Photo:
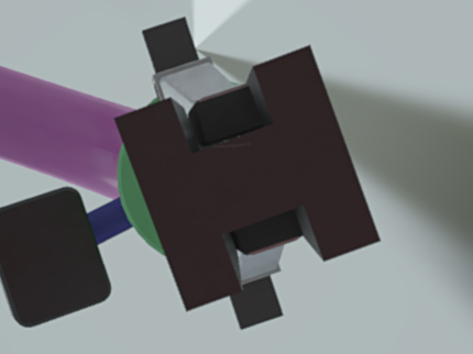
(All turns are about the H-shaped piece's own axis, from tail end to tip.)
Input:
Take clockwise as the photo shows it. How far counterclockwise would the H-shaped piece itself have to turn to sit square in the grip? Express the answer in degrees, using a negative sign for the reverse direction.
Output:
-2.0
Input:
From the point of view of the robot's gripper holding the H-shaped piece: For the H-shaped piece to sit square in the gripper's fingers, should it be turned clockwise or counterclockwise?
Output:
Counterclockwise
